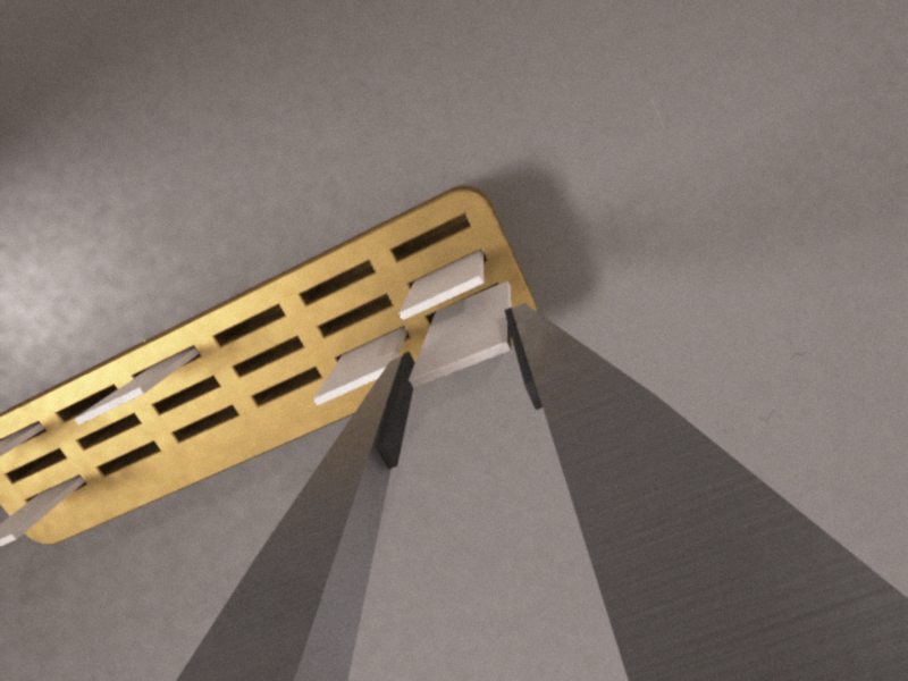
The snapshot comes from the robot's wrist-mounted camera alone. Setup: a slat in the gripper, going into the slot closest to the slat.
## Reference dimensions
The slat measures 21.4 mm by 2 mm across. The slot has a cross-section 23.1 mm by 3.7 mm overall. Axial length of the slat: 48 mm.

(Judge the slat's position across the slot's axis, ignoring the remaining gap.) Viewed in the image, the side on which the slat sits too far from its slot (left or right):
Right

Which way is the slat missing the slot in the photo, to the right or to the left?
It's missing it to the right.

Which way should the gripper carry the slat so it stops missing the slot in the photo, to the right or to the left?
It should carry it to the left.

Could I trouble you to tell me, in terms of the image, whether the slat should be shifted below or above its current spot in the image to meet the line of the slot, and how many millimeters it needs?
Below, 4.0 mm

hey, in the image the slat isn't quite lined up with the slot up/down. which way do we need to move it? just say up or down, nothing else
down

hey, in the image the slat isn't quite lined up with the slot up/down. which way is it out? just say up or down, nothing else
up

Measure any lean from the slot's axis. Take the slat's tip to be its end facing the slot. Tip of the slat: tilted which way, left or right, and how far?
3° to the right
